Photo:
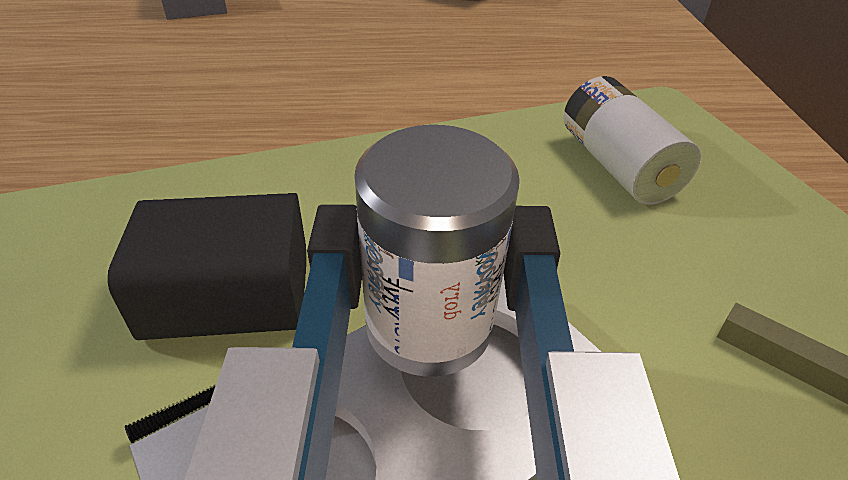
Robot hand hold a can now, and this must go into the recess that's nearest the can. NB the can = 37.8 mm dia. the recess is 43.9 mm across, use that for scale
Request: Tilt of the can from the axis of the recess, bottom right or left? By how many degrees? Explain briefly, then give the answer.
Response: Bottom at (429, 324)
50 mm back along its center line: (435, 200)
If it were straight, that would be at (434, 194)
The difference has a component of 2.1 px right
At about 4.14 px/mm, that's 2.1 / 4.14 = 0.5 mm
Its rear end leans asin(0.5 / 50) = 1° that way, so its bottom points left
Final answer: 1 degree left
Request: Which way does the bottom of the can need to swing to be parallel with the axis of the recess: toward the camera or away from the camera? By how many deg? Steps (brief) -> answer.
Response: Bottom at (429, 324)
50 mm back along its center line: (435, 200)
If it were straight, that would be at (434, 194)
The difference has a component of 5.5 px toward the camera
At about 2.59 px/mm, that's 5.5 / 2.59 = 2.1 mm
Its rear end leans asin(2.1 / 50) = 2° that way, so its bottom points away from the camera
Final answer: 2 degrees toward
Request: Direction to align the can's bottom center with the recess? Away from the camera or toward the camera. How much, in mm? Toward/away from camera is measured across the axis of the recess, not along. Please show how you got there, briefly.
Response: Bottom at (429, 324), recess at (474, 362)
Gap along the axis ≈ 6.2 mm
Pushed straight in, it lands at (428, 337)
Its miss has a component of 19.7 px away from the camera
Scale that way ≈ 2.7 px/mm
Offset = 19.7 / 2.7 = 7.3 mm
Final answer: 7.3 mm toward
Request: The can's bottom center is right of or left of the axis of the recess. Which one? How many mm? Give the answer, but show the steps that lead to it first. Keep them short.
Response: Bottom at (429, 324), recess at (474, 362)
Gap along the axis ≈ 6.2 mm
Pushed straight in, it lands at (428, 337)
Its miss has a component of 47.4 px left
Scale that way ≈ 3.3 px/mm
Offset = 47.4 / 3.3 = 14.4 mm
Final answer: 14.4 mm left
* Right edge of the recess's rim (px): (548, 369)
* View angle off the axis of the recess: 36 degrees
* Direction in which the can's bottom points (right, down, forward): [-0.02, 0.71, 0.70]
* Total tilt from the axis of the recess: 2 degrees
